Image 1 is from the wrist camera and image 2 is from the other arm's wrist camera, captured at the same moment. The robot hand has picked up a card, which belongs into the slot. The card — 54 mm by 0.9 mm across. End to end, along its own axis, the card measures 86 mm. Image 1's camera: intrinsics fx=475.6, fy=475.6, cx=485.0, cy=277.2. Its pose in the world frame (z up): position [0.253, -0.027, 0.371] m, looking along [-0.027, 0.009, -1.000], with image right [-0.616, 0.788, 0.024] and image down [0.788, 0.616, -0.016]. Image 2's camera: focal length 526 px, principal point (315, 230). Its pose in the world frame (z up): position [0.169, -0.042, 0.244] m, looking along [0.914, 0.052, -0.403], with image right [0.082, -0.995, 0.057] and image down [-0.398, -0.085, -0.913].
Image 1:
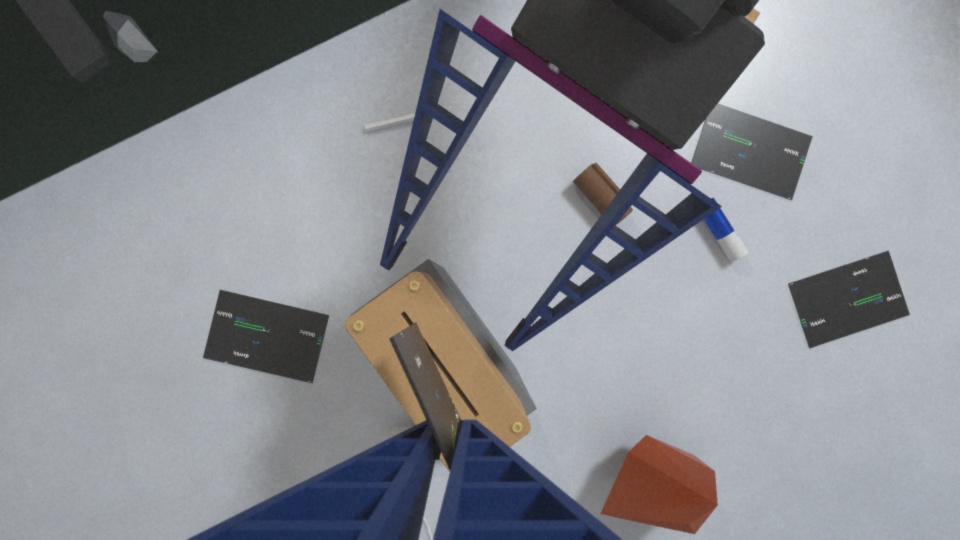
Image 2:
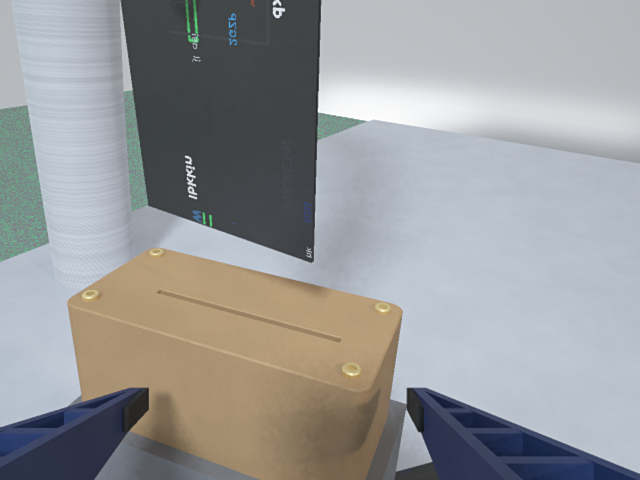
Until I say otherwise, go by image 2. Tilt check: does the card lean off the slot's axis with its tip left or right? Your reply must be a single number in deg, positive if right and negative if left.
2

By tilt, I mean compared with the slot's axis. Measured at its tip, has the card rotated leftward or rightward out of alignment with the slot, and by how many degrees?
Rightward, 2°

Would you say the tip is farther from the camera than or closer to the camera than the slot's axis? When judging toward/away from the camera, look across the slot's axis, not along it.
Farther

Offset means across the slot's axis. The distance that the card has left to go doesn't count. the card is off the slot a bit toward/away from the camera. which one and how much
away, 2.7 mm

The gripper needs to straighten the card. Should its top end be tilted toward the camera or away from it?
away

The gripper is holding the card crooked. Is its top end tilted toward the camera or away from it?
toward

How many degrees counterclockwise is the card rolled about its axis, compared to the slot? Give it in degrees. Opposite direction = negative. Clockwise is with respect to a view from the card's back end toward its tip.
-11

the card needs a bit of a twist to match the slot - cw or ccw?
ccw

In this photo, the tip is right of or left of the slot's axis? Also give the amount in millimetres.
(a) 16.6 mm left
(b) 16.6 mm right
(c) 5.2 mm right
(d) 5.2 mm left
d

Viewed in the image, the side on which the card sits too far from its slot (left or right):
Left

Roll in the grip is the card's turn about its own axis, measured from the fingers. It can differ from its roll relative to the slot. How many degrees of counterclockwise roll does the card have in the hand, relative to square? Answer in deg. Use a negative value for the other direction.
25
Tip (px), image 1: (444, 386)
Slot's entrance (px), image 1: (439, 364)
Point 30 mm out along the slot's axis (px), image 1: (433, 377)
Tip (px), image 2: (223, 231)
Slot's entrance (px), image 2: (243, 313)
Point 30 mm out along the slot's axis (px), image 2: (244, 210)
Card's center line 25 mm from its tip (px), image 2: (217, 137)
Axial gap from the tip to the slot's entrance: 23.2 mm
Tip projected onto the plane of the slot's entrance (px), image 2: (224, 308)
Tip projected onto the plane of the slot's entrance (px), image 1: (447, 375)
